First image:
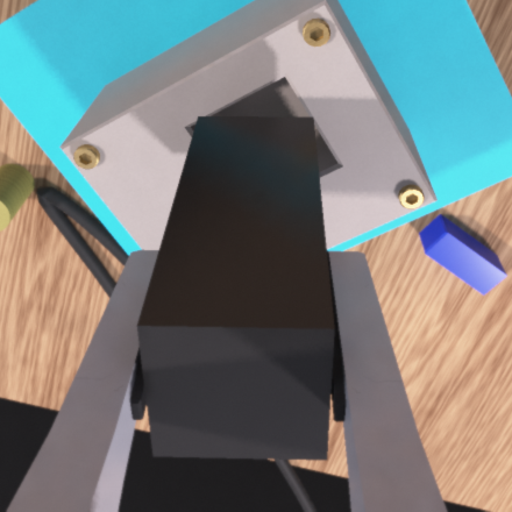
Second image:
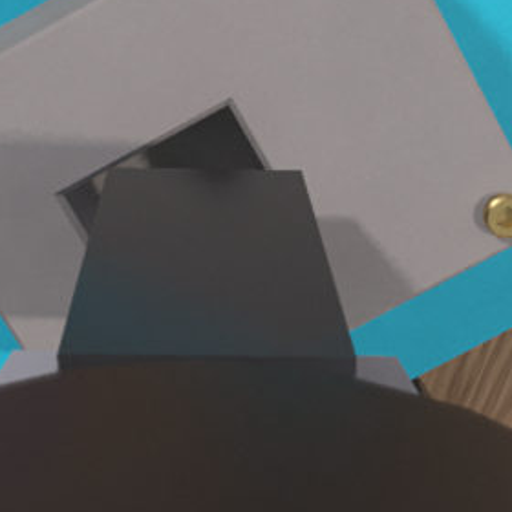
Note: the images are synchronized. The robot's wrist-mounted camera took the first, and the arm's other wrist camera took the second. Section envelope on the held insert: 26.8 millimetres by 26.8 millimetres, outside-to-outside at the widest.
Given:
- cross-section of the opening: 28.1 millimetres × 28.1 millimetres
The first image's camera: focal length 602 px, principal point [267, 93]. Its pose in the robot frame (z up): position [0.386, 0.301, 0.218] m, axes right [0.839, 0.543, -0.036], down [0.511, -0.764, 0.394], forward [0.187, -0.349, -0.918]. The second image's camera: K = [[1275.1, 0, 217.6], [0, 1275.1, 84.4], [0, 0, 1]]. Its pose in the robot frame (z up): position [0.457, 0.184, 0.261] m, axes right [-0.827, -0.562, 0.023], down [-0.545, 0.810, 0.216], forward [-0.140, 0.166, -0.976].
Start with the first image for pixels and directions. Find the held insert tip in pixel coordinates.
[256, 166]
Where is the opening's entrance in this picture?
[264, 146]
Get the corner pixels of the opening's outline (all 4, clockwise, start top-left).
[189, 128], [284, 78], [338, 165], [246, 209]
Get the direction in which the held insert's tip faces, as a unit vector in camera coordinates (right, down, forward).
[0.03, -0.41, 0.91]
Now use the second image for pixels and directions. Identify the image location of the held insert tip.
[203, 261]
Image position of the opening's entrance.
[191, 230]
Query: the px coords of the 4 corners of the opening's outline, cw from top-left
[62, 196], [228, 105], [319, 264], [156, 350]
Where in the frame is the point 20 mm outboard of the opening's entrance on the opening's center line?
[192, 280]
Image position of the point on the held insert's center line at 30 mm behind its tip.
[203, 346]
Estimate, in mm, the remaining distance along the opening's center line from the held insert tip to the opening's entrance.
11 mm
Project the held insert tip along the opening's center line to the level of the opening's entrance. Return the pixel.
[202, 235]
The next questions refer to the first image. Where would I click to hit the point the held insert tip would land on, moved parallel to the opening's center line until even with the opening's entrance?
[258, 144]
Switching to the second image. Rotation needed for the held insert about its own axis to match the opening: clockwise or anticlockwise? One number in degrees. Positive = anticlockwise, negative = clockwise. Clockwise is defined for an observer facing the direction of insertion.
30
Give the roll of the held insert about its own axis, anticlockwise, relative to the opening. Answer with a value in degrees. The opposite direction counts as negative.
-30
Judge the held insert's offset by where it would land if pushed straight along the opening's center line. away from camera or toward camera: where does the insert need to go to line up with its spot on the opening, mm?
toward camera, 1 mm
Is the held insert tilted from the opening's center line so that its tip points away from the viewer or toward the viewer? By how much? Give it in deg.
away, 1°
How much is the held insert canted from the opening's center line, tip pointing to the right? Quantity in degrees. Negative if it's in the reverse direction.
1
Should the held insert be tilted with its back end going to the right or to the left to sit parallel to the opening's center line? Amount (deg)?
right, 1°
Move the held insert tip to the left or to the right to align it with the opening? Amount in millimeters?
left, 2 mm
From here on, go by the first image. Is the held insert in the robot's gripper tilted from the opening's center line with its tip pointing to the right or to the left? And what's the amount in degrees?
left, 1°
